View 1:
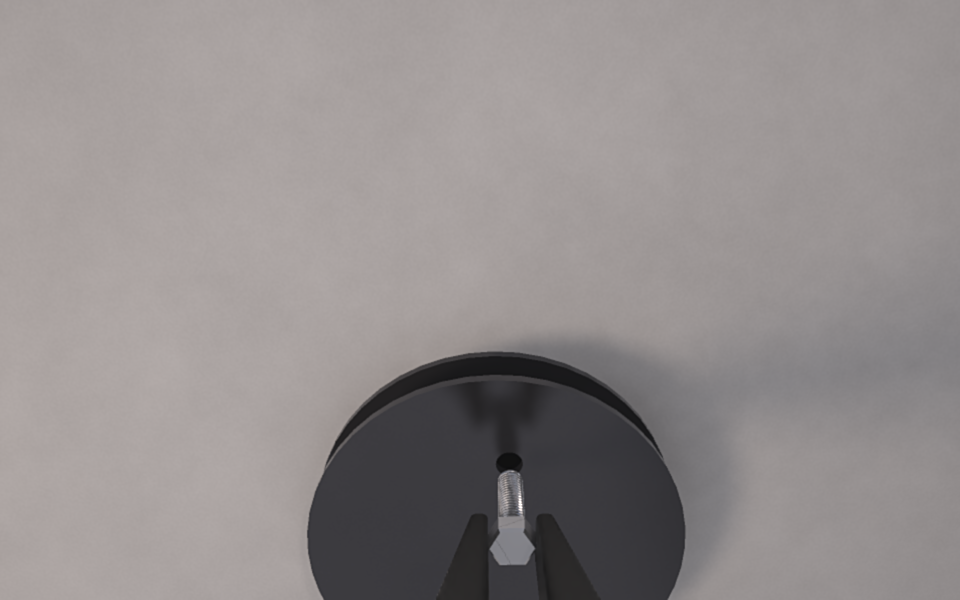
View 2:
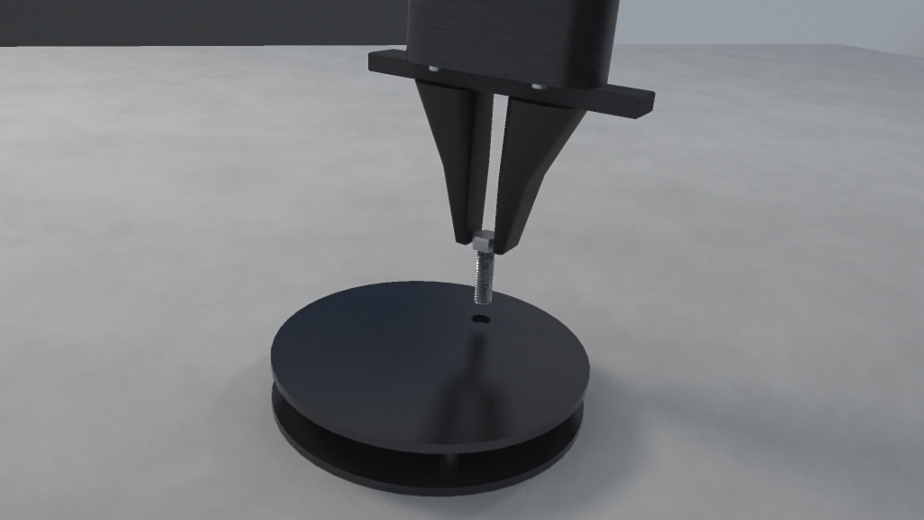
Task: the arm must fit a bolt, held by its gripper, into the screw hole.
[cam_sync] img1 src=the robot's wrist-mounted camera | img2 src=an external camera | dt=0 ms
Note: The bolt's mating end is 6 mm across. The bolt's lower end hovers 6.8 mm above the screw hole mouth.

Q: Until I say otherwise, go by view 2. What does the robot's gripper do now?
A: It's lined up and straight, so push it straight in.
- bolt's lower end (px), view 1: (510, 480)
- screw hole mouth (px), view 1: (509, 464)
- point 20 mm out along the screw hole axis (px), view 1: (512, 514)
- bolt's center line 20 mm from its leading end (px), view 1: (511, 535)
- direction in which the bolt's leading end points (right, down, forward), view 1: [0.03, -0.34, 0.94]
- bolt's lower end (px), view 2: (482, 301)
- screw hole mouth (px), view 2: (481, 319)
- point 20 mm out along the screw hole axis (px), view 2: (486, 266)
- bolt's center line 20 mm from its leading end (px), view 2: (486, 246)
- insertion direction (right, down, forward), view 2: [-0.08, 0.92, 0.39]
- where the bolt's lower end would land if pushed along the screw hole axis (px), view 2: (480, 319)
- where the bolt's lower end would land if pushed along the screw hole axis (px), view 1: (509, 464)

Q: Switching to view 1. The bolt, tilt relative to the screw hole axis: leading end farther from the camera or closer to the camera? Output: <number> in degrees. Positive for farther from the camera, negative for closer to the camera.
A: 0
